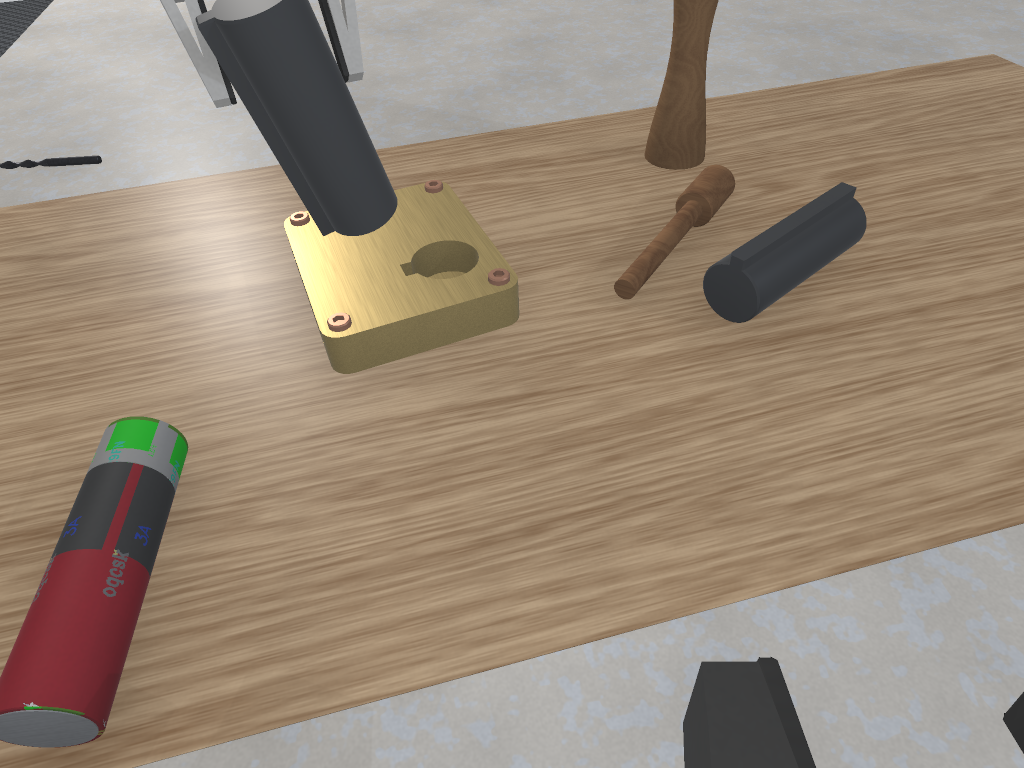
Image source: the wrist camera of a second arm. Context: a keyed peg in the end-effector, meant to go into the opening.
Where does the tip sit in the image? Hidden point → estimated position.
(364, 211)
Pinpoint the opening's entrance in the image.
(445, 259)
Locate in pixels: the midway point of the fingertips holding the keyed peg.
(291, 89)
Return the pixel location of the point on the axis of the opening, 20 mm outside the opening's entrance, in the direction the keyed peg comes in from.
(437, 198)
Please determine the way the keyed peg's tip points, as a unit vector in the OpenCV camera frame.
[0.22, 0.55, 0.81]
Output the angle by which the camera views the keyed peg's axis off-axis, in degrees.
54
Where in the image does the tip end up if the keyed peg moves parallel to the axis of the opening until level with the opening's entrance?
(380, 284)
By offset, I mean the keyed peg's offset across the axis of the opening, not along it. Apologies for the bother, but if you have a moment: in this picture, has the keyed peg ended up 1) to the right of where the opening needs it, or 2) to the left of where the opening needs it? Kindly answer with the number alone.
2
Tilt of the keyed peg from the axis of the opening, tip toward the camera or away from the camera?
Away
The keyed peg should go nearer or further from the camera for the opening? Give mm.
Further, 8 mm.
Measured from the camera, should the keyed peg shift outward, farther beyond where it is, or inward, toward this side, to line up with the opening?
Outward
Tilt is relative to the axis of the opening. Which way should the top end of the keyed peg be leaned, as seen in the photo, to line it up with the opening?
Right
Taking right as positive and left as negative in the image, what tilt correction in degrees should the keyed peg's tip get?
-12°
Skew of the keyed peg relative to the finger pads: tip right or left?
Right
